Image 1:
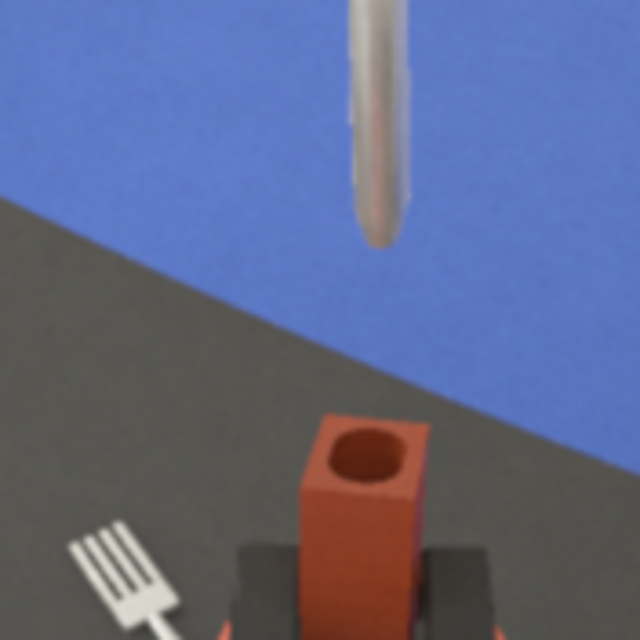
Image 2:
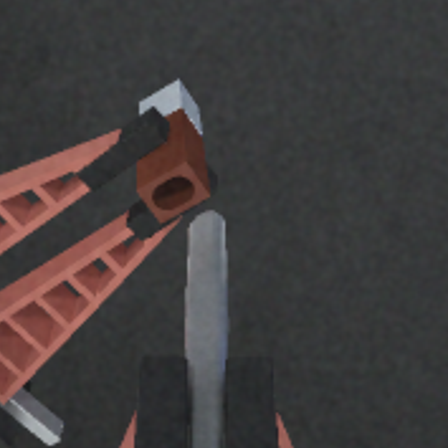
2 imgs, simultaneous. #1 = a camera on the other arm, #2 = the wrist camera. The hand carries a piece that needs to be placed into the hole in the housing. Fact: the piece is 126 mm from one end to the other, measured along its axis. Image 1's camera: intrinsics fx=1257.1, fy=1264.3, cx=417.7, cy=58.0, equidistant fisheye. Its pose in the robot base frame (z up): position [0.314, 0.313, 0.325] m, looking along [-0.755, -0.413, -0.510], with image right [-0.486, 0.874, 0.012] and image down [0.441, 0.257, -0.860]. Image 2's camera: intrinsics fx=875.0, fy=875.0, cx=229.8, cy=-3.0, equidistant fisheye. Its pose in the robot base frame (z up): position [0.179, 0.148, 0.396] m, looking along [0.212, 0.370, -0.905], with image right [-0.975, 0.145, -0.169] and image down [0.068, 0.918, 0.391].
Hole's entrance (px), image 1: (367, 454)
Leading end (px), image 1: (383, 238)
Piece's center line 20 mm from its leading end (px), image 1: (379, 48)
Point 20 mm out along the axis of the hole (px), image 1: (373, 277)
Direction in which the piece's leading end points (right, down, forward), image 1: [0.01, 0.96, 0.27]
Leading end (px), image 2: (207, 217)
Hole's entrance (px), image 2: (173, 193)
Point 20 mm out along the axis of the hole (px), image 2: (175, 234)
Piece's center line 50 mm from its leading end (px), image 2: (206, 350)
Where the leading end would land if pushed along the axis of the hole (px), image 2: (201, 176)
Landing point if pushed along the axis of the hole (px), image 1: (376, 415)
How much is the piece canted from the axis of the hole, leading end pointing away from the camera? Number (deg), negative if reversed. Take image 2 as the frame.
+2
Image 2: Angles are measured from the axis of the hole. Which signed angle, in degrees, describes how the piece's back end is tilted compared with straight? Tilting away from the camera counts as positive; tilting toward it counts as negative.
-2°
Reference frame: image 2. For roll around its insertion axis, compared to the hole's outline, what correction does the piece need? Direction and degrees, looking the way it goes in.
Counterclockwise 6°
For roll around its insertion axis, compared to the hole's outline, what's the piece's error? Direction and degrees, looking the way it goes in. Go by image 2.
Clockwise 6°
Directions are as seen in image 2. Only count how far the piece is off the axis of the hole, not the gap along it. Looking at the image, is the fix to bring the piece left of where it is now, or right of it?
The fix is to bring it left.
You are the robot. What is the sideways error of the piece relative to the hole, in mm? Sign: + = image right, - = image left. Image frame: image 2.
+7.3 mm
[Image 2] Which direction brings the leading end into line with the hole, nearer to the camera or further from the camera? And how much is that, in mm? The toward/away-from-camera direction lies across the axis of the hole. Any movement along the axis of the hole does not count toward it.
Further, 4.0 mm
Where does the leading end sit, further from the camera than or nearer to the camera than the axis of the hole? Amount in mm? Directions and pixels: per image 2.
Nearer, 4.0 mm
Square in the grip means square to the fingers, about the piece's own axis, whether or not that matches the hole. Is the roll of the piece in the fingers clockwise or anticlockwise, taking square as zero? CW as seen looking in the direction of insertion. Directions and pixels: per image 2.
Anticlockwise
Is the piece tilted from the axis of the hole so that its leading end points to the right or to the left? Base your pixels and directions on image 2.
Right
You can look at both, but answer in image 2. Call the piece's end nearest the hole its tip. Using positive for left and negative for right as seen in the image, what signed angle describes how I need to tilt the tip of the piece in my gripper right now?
3°
